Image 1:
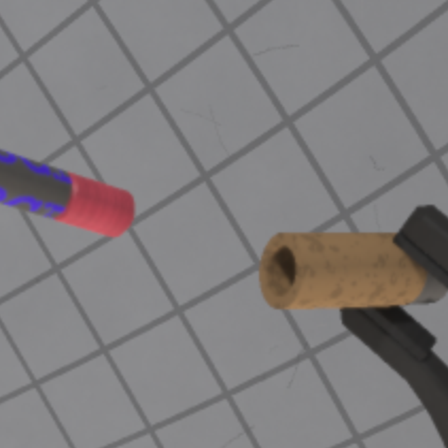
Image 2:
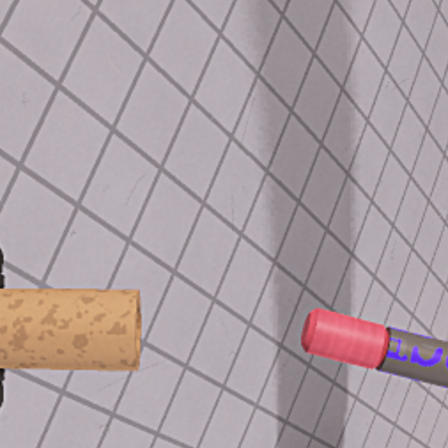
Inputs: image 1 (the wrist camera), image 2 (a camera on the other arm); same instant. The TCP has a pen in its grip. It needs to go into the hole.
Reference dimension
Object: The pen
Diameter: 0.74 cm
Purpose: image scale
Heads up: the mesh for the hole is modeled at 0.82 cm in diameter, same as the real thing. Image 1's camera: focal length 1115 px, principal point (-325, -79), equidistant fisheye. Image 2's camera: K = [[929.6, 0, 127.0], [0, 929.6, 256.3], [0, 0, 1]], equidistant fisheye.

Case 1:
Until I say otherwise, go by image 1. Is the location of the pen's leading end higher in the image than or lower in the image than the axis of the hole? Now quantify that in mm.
higher, 8.2 mm
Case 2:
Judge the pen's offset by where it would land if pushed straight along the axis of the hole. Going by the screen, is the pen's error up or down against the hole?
The error is up on the screen.
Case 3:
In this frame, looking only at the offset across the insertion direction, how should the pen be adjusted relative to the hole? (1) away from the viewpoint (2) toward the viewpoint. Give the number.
2
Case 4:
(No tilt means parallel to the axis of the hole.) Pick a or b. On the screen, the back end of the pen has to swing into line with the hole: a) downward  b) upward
a
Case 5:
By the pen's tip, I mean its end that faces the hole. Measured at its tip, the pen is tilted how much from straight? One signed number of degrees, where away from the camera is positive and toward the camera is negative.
+9°
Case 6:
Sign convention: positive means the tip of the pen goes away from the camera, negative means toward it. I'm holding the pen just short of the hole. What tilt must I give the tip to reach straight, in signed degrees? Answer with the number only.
-9
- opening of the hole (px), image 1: (280, 270)
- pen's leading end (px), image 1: (123, 215)
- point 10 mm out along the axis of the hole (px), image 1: (230, 271)
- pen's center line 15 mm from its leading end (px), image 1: (47, 191)
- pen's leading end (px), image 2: (305, 328)
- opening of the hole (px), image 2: (138, 330)
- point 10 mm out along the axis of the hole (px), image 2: (205, 330)
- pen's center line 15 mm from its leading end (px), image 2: (392, 351)
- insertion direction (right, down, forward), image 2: [-1.00, 0.00, 0.08]
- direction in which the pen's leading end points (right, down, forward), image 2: [-0.97, -0.25, 0.05]
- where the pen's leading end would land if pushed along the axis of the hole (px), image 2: (143, 327)
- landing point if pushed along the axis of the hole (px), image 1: (259, 219)
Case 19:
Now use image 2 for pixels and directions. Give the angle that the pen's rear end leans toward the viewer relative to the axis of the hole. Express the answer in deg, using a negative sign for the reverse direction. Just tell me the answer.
-3
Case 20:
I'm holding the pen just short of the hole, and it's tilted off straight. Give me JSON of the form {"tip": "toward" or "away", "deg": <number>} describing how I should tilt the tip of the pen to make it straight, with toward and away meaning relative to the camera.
{"tip": "away", "deg": 3}
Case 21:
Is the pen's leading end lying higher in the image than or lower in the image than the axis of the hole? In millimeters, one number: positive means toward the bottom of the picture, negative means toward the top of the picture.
-0.4
